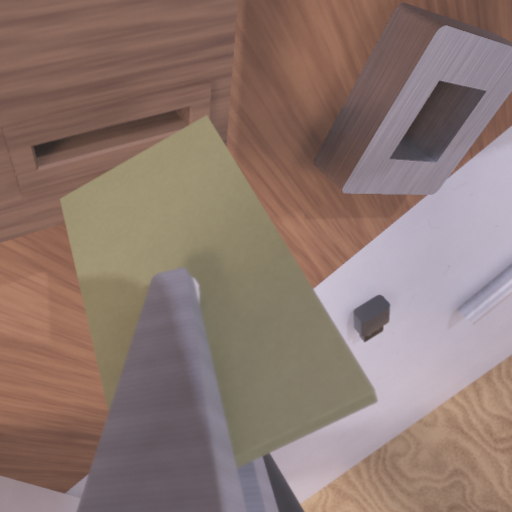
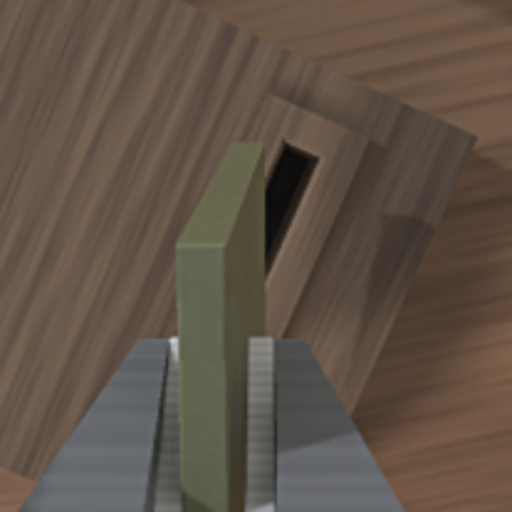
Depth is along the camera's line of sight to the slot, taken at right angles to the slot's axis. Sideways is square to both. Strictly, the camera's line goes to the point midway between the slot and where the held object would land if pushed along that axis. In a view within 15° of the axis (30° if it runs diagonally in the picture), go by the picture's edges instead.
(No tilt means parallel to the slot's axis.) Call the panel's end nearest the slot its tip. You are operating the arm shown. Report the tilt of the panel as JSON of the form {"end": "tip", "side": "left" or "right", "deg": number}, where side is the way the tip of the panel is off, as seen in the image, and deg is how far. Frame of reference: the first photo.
{"end": "tip", "side": "right", "deg": 7.9}
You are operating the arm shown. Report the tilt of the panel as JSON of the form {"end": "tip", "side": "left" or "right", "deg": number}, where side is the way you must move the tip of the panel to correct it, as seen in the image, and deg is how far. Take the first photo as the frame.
{"end": "tip", "side": "left", "deg": 7.9}
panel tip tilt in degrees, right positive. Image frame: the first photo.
7.9
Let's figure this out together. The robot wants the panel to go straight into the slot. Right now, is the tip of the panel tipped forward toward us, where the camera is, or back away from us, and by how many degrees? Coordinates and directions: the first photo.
Back away from us, 4.1 degrees.
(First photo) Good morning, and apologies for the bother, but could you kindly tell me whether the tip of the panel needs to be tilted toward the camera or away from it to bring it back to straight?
Toward
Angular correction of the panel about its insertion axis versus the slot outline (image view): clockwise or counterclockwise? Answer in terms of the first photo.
clockwise
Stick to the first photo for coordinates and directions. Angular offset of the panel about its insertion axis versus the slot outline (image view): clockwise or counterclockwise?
counterclockwise
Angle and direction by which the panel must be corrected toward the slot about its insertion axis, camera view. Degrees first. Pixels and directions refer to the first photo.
23.8° clockwise
